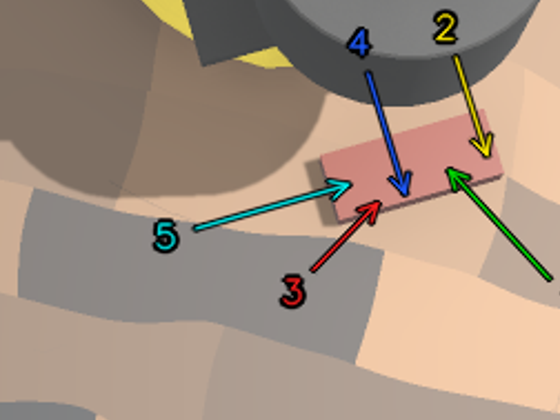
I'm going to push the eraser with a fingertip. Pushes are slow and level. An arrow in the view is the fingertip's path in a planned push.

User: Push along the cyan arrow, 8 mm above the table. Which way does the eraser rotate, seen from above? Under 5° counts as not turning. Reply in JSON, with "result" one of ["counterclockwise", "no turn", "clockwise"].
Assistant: {"result": "no turn"}
